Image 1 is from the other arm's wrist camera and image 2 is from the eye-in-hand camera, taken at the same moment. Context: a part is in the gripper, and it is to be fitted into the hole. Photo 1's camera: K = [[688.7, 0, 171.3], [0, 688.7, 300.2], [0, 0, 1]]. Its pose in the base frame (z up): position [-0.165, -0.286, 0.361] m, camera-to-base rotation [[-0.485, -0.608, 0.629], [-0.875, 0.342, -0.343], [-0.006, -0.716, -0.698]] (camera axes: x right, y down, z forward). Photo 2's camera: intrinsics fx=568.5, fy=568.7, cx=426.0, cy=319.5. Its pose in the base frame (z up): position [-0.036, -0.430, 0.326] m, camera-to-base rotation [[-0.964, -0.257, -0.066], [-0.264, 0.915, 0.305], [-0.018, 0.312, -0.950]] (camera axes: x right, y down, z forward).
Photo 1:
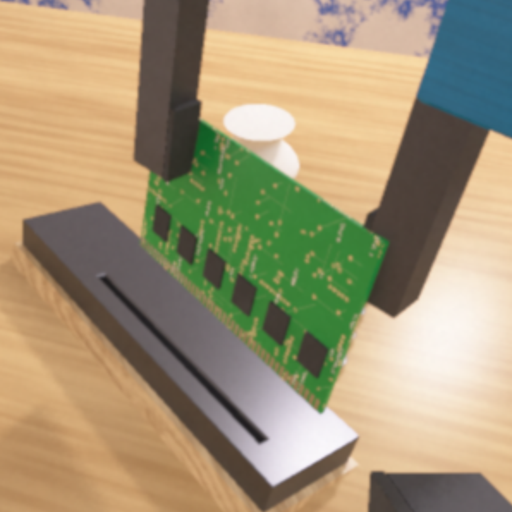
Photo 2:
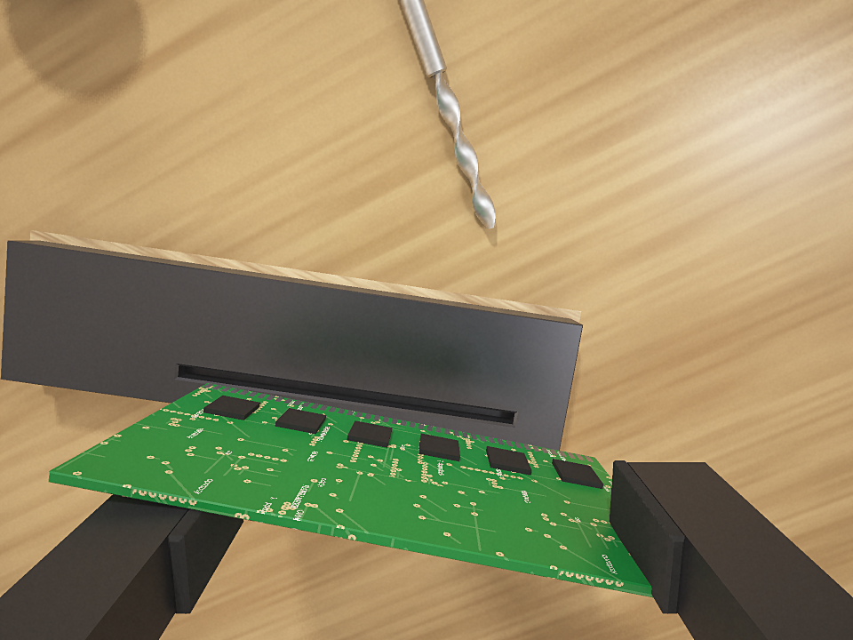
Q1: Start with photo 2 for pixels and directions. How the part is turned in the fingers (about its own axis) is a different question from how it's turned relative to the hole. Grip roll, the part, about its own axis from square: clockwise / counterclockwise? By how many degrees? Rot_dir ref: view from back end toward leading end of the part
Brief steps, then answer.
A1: Across its leading end, its midline runs from (216, 388) to (584, 458)
Square in the fingers, that would run from (215, 422) to (589, 424)
So it's rolled about 11° clockwise
Answer: 11° clockwise

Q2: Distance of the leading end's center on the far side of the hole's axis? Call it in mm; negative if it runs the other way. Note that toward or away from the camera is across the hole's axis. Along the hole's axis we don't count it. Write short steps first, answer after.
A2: Photo 2: leading end at (400, 423), hole at (347, 395)
Photo 1: leading end at (219, 318), hole at (173, 348)
Let g be the gap along the axis, d the offset away from photo 2's camera, and s the offset to the right in photo 2
s ≈ 14.5 mm
In photo 2 it looks 0.5 mm out along the axis: 0.29 g + 0.94 d - 0.15 s = 0.5
In photo 1 it looks 11.5 mm out along the axis: 0.75 g - 0.38 d - 0.54 s = 11.5
Solving: g = 23.5 mm, d = -4.4 mm
Answer: -4.4

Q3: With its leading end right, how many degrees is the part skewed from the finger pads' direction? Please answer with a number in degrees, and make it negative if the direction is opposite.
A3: +1

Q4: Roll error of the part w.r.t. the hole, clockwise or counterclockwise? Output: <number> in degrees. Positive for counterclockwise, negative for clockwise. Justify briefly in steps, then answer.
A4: Across its leading end, its midline runs from (216, 388) to (584, 458)
Matched to the hole, that would run from (215, 395) to (586, 451)
So it's rolled about 2° clockwise
Answer: -2

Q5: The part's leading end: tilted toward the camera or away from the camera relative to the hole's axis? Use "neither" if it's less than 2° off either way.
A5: neither
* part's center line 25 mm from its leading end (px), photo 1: (235, 248)
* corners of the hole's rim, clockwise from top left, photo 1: (99, 276), (106, 274), (265, 436), (257, 441)
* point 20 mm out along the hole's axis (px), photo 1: (182, 301)
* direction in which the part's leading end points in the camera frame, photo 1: [-0.14, 0.80, 0.58]
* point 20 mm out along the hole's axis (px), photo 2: (336, 418)
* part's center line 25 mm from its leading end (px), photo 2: (392, 463)
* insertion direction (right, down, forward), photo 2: [-0.01, -0.14, 0.99]
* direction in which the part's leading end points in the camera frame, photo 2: [0.02, -0.11, 0.99]
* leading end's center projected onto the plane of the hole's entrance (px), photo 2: (404, 395)
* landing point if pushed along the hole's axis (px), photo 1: (206, 374)

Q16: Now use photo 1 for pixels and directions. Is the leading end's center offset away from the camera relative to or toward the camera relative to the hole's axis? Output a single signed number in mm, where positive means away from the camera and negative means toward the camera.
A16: -8.8

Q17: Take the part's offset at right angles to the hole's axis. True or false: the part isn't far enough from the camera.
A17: True
